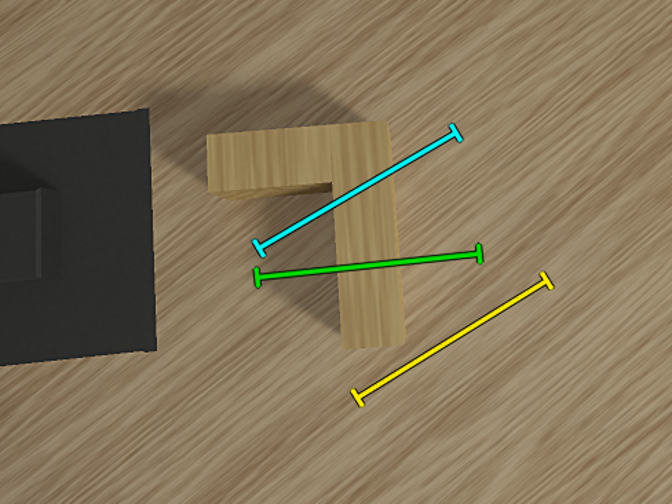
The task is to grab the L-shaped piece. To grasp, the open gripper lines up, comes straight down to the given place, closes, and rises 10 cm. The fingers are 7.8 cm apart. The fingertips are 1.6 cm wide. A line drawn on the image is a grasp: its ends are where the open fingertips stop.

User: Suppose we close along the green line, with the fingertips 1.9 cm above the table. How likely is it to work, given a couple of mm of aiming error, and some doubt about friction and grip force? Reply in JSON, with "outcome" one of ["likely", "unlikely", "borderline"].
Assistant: {"outcome": "likely"}
